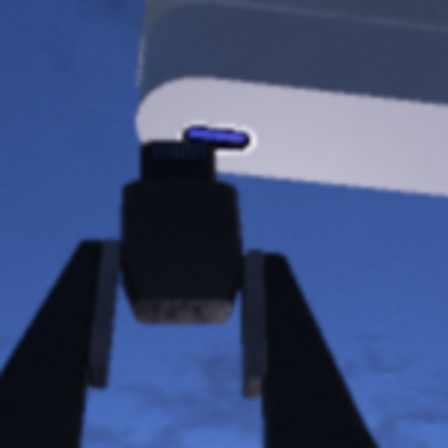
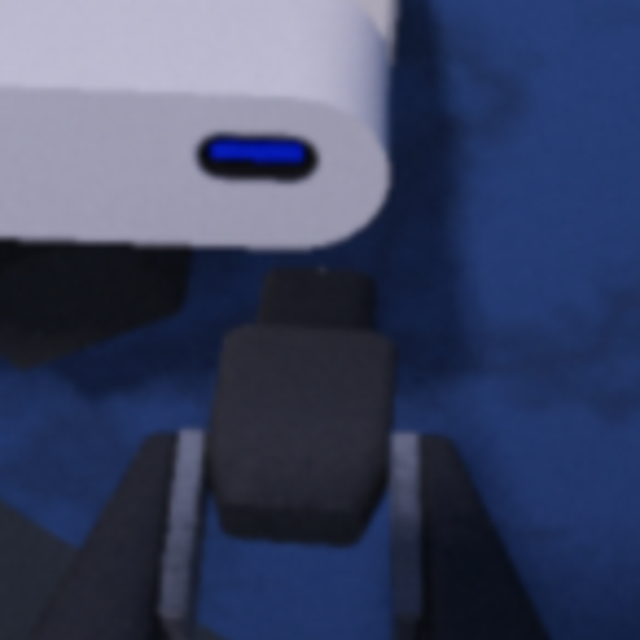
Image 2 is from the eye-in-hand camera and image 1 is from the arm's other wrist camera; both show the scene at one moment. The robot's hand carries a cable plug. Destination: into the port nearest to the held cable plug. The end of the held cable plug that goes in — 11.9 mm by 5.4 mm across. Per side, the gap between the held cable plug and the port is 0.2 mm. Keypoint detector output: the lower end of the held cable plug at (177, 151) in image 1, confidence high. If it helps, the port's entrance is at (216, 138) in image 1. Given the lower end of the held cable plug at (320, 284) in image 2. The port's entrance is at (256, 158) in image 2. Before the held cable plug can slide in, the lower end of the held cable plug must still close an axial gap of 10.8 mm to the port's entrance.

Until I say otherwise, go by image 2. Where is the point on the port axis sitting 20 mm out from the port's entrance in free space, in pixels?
(244, 300)
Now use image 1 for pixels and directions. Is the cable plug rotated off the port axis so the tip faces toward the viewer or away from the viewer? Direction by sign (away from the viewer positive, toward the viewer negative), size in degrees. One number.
0
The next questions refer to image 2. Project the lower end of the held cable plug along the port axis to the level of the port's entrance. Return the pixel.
(323, 211)
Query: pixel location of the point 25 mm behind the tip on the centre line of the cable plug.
(295, 485)
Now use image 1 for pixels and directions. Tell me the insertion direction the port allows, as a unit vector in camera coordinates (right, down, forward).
[0.03, -0.79, 0.61]
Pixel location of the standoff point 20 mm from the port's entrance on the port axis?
(215, 230)
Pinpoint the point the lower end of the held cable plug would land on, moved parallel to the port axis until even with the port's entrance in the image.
(180, 102)
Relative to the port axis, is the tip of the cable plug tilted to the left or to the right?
left
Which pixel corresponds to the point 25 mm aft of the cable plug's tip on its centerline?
(182, 285)
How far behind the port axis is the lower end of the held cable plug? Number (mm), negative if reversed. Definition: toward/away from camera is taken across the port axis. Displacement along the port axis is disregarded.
-8.0
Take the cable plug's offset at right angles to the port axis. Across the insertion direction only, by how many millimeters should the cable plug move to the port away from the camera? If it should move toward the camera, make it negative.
+8.0 mm
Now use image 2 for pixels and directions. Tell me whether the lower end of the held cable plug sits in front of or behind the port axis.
behind
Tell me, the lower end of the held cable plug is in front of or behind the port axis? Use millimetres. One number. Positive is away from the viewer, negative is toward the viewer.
7.0
